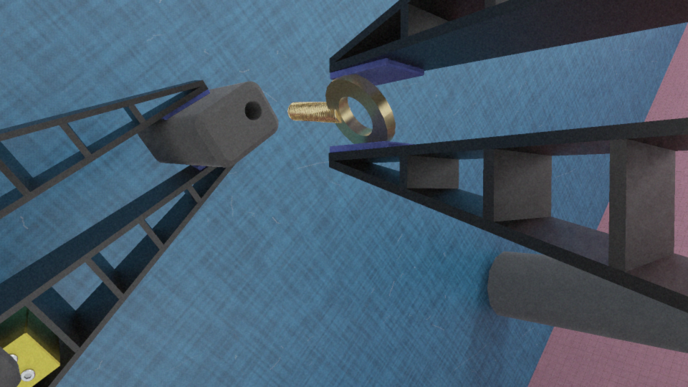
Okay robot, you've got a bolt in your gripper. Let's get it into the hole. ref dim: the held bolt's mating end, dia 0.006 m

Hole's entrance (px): (253, 110)
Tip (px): (295, 111)
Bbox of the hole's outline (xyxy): [245, 101, 261, 120]
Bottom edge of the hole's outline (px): (254, 120)
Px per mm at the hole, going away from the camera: 2.4
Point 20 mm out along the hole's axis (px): (284, 107)
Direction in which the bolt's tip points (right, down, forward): [-0.62, -0.15, 0.77]
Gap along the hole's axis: 25.5 mm
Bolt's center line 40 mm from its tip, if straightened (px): (384, 102)
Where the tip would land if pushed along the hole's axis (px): (254, 115)

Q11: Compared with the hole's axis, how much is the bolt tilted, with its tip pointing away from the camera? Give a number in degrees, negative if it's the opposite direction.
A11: 3.4

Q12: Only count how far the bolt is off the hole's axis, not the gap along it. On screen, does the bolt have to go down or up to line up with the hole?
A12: Up

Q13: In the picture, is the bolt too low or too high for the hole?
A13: It's too low in the picture.

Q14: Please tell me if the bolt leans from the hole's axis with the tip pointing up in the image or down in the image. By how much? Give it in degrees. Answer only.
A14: Up, 3.9 degrees

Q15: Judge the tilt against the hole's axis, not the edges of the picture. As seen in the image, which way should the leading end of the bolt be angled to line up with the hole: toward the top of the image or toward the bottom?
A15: bottom
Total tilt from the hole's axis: 5.2 degrees
